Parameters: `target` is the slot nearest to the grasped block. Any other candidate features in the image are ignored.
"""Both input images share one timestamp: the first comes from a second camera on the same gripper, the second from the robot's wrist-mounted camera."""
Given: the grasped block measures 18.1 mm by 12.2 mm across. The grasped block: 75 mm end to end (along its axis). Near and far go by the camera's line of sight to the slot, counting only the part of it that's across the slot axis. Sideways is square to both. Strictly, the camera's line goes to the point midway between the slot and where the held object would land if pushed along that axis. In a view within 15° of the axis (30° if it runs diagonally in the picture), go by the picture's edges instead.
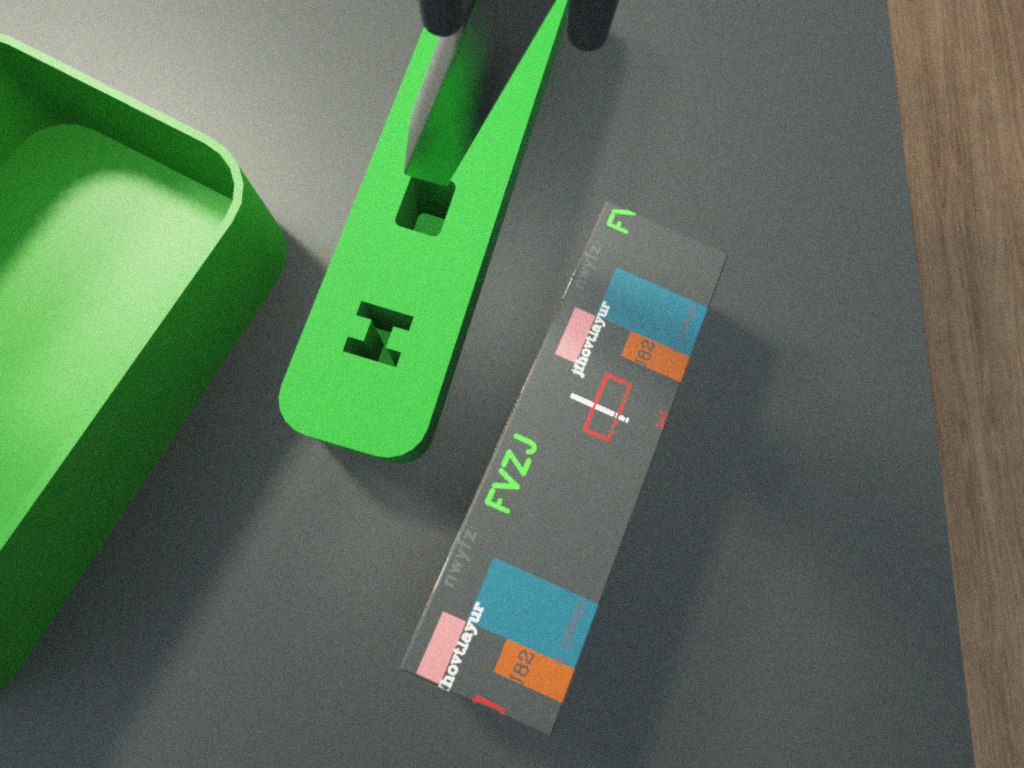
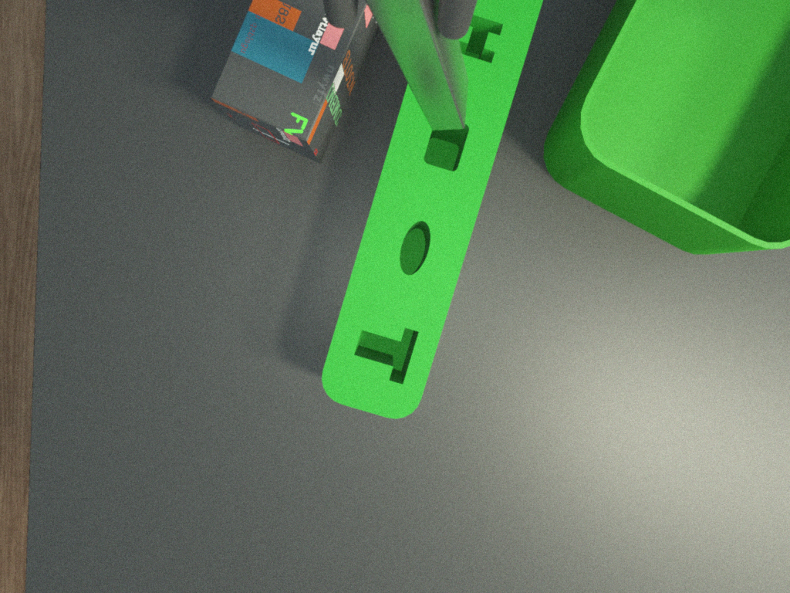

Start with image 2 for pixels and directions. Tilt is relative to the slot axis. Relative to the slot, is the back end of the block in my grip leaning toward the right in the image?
No

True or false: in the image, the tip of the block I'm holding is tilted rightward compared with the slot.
True

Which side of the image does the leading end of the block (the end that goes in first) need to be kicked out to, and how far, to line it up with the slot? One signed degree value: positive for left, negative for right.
18°

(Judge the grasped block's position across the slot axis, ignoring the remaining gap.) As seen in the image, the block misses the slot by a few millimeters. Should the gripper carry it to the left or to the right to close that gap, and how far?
To the right, 4 mm

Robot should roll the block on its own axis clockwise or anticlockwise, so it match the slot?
clockwise

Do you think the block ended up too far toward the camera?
No

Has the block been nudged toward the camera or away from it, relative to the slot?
Away from it
